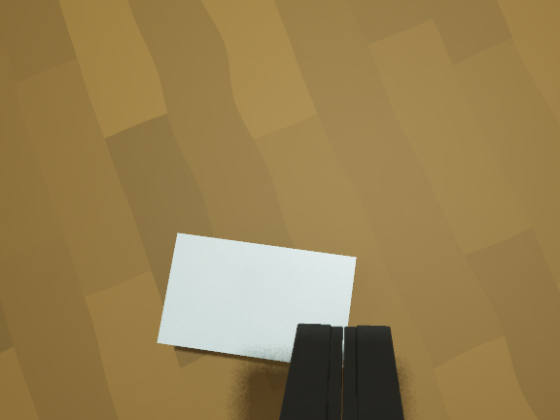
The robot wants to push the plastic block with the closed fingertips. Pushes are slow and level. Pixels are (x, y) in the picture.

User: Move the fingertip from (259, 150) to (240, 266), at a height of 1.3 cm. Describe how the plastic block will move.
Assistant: It slides, and turns counterclockwise by about 5° (seen from above).
